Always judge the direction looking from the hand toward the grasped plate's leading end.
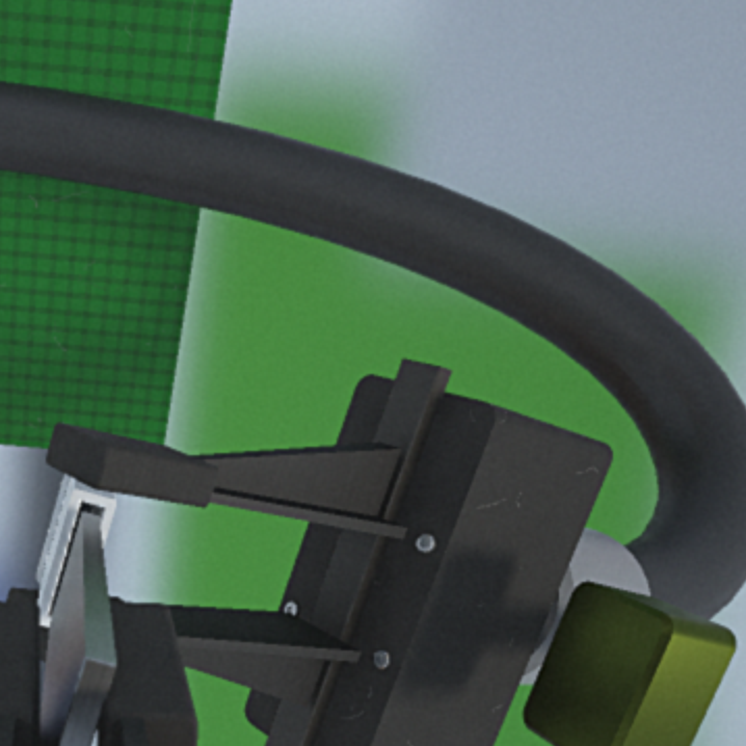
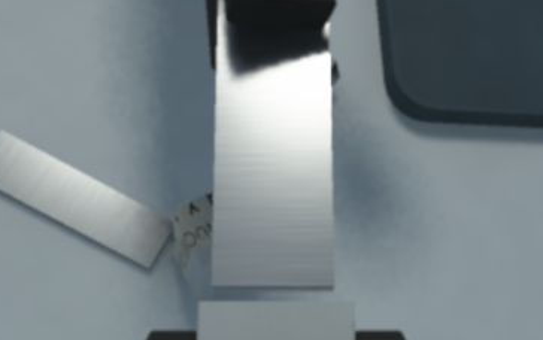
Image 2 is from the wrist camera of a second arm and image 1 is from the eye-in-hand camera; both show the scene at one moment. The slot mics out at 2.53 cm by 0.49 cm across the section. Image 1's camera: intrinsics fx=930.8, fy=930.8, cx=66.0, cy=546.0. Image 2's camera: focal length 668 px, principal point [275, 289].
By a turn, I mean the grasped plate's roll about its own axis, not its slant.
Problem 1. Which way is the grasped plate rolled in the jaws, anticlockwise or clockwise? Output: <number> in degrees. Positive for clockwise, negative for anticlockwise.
15
